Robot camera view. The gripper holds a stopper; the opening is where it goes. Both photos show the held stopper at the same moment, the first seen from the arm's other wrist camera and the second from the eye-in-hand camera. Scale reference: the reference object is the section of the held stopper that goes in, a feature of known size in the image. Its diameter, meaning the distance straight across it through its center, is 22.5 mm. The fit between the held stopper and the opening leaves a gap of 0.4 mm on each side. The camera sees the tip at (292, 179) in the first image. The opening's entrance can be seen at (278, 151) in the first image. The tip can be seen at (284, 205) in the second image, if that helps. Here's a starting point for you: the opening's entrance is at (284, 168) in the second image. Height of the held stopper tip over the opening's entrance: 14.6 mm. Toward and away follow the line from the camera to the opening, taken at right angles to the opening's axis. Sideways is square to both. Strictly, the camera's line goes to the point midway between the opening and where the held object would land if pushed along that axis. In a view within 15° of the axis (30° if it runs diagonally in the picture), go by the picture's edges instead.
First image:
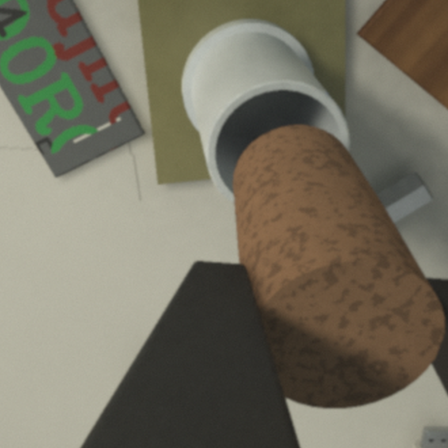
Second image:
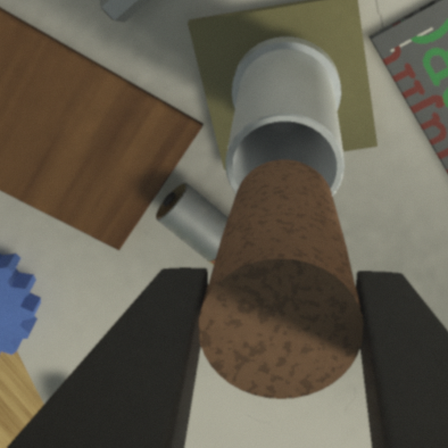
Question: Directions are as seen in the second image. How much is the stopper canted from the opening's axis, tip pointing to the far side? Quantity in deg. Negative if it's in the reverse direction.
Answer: 7
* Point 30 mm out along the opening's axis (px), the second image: (283, 250)
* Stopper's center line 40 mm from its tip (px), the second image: (281, 328)
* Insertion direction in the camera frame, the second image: [0.00, -0.41, 0.91]
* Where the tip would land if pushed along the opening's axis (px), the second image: (284, 169)
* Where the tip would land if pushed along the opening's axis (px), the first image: (278, 149)
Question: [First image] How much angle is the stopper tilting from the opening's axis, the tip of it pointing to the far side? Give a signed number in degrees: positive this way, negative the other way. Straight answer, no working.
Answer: -6
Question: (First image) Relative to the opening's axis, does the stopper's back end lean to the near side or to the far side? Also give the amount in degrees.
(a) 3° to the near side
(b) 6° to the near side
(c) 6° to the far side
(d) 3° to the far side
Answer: c
